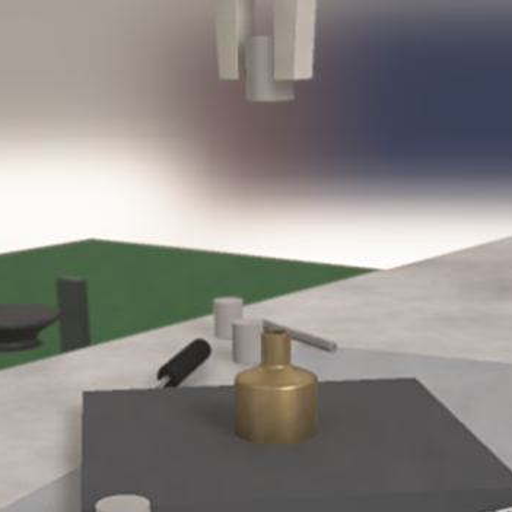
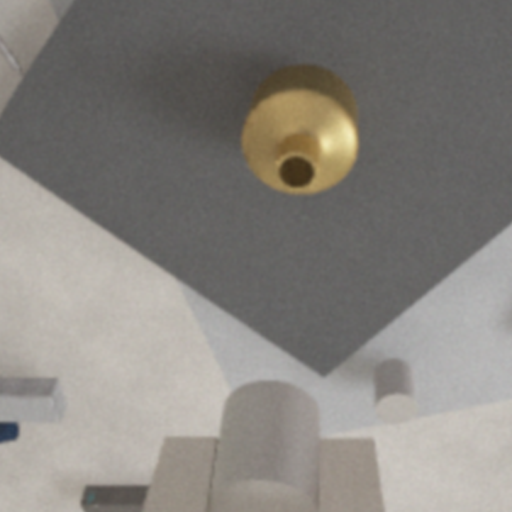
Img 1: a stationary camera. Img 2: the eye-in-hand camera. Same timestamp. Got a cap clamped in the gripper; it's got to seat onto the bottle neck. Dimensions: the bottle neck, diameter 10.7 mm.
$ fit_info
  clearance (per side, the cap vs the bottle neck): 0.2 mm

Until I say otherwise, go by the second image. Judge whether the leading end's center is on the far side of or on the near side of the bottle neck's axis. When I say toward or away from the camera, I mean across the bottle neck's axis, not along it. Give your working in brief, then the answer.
The second image: leading end at (271, 413), bottle neck at (296, 172)
The first image: leading end at (270, 99), bottle neck at (275, 332)
Let g be the gap along the axis, d the offset away from the second image's camera, and s the offset to the right in the second image
s ≈ 0.4 mm
In the second image it looks 37.6 mm out along the axis: 0.45 g + 0.89 d = 37.6
In the first image it looks 75.6 mm out along the axis: 0.98 g - 0.14 d - 0.15 s = 75.6
Solving: g = 77.6 mm, d = 3.0 mm
Answer: Far side
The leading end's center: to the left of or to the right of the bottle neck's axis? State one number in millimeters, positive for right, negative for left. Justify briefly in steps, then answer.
Leading end at (271, 413), bottle neck at (296, 172)
Gap along the axis ≈ 77.8 mm
Pushed straight on, it lands at (296, 182)
Its miss has a component of 1.6 px right
Scale that way ≈ 4.15 px/mm
Offset = 1.6 / 4.15 = 0.4 mm
Answer: 0.4
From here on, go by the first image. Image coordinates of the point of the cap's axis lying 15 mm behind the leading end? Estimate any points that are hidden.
(269, 50)
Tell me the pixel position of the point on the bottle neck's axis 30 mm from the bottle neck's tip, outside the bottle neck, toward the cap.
(275, 246)
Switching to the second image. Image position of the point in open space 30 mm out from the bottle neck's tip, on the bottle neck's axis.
(288, 237)
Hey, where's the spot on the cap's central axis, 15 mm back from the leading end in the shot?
(265, 489)
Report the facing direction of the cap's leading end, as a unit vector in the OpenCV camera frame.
[-0.02, -0.66, 0.75]
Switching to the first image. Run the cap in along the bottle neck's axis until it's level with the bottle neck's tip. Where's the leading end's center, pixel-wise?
(270, 333)
